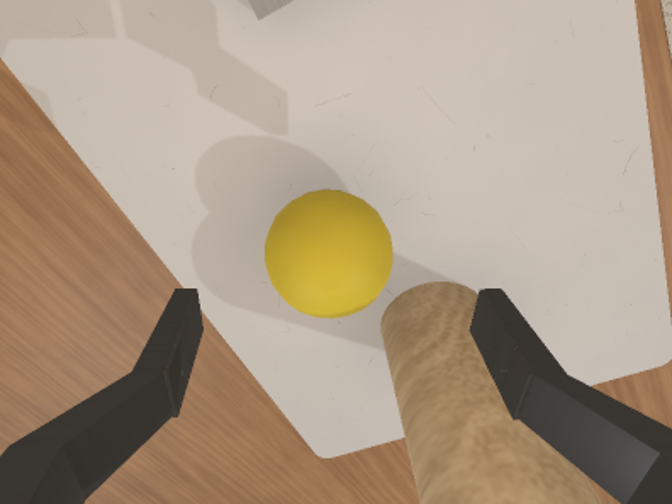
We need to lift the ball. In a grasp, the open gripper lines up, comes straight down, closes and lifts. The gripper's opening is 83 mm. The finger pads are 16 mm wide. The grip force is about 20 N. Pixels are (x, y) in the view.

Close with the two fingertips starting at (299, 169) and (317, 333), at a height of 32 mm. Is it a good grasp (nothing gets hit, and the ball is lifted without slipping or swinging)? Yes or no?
Yes
